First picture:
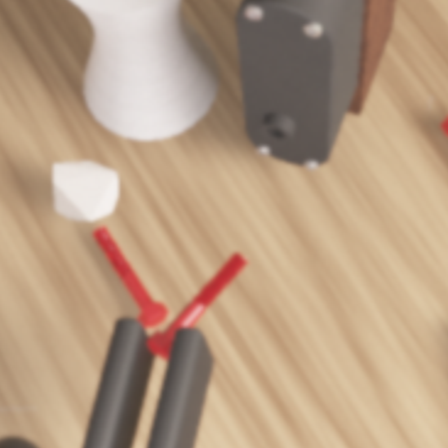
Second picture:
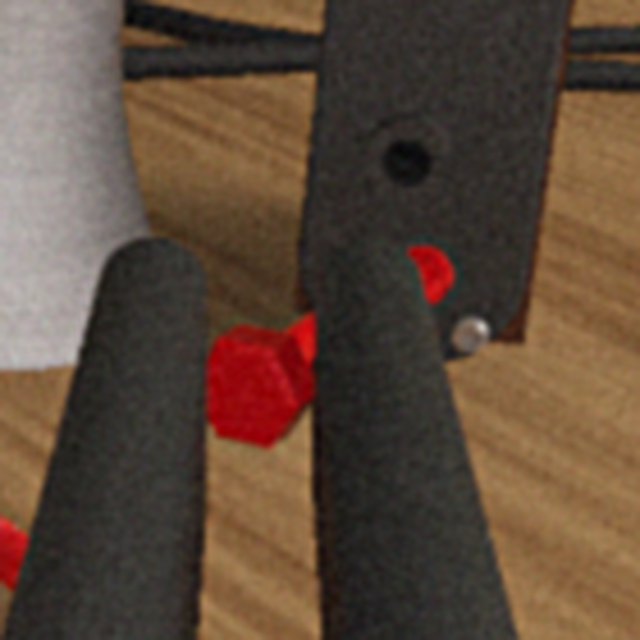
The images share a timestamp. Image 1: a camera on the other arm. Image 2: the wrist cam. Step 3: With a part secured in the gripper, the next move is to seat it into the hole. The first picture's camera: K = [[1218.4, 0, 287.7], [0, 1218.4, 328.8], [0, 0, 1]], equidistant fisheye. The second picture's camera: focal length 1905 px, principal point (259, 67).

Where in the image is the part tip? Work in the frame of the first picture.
(241, 257)
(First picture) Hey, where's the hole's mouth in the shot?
(275, 133)
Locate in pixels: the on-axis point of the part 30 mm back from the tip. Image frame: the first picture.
(166, 340)
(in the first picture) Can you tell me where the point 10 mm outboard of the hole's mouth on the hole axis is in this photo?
(263, 163)
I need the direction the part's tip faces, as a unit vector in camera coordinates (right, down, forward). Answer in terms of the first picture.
[0.63, -0.73, 0.27]
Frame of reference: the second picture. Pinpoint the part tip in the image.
(426, 272)
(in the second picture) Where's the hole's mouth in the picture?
(406, 162)
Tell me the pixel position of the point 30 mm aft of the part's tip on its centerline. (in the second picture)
(265, 379)
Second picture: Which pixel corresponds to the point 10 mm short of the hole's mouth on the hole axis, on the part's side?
(399, 193)
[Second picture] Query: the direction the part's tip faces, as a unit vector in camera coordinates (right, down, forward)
[0.47, -0.17, 0.86]
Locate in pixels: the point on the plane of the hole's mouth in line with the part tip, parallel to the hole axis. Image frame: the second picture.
(449, 138)
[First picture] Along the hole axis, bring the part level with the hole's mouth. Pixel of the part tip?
(290, 131)
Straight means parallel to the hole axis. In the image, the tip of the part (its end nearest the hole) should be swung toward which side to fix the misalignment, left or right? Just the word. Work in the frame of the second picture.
left
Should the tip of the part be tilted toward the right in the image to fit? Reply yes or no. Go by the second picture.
no
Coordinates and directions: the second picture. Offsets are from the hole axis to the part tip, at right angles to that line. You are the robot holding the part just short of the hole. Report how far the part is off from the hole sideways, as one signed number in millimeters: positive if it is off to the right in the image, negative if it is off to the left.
+3.9 mm
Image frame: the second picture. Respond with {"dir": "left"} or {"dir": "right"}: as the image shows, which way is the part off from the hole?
{"dir": "right"}
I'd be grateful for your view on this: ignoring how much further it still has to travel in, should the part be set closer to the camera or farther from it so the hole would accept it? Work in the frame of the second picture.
farther
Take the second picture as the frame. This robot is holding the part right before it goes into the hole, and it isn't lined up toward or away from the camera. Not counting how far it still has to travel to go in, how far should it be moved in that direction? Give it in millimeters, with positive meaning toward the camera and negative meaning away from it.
-3.7 mm
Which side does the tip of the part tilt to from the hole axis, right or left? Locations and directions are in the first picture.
Right
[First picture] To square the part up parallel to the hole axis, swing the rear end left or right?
Right
